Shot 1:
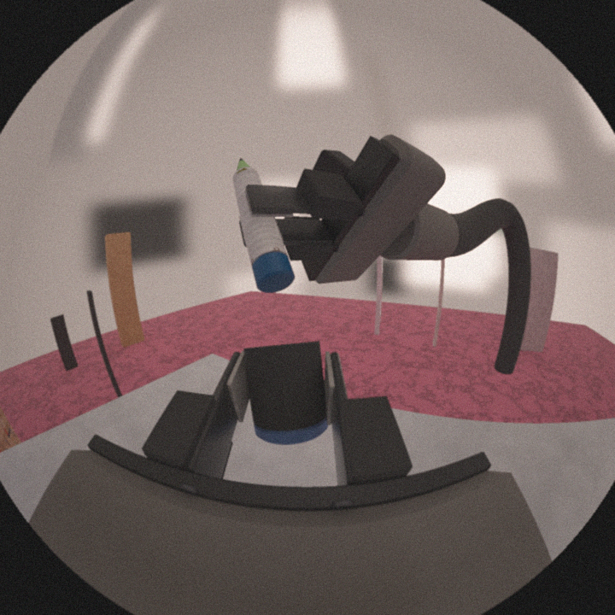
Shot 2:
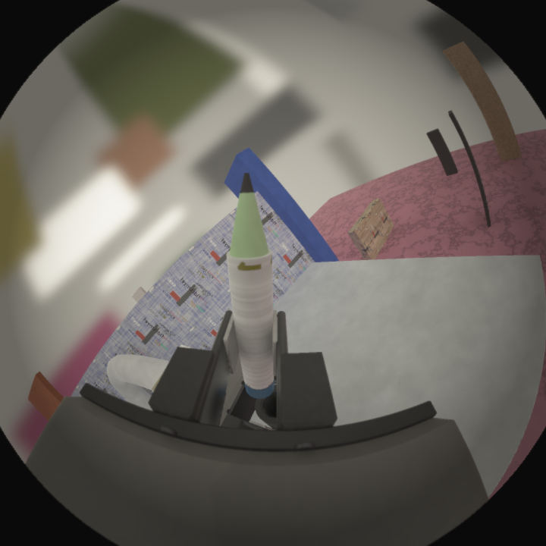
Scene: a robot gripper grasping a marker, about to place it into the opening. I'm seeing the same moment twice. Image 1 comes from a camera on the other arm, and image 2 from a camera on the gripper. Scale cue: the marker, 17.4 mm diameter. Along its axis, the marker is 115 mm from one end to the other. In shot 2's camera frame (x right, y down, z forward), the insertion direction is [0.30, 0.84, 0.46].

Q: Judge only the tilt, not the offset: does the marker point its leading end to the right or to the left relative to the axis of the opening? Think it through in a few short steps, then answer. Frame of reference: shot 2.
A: Leading end at [259, 387]
50 mm back along its center line: [254, 326]
If it were straight, that would be at [222, 337]
The difference has a component of 28.9 px to the right
At about 2.02 px/mm, that's 28.9 / 2.02 = 14.3 mm
Its tail end leans asin(14.3 / 50) = 17° that way, so its leading end points to the left
Final answer: left
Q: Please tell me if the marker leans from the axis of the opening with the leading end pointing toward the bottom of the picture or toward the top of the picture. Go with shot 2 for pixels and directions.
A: down
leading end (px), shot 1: [276, 283]
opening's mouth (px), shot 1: [281, 344]
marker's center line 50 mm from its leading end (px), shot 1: [254, 209]
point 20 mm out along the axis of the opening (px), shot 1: [277, 299]
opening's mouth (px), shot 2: [276, 403]
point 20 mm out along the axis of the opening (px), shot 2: [267, 392]
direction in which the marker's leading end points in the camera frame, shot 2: [0.01, 0.92, 0.38]
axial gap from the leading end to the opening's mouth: 26.2 mm
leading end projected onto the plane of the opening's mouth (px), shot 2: [272, 403]
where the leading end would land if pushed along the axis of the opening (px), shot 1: [282, 344]
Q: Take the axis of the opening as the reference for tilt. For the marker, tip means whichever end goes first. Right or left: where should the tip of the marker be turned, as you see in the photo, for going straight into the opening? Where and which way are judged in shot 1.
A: left
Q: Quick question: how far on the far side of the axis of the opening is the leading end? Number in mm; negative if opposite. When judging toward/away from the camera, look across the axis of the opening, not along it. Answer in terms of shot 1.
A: -3.0
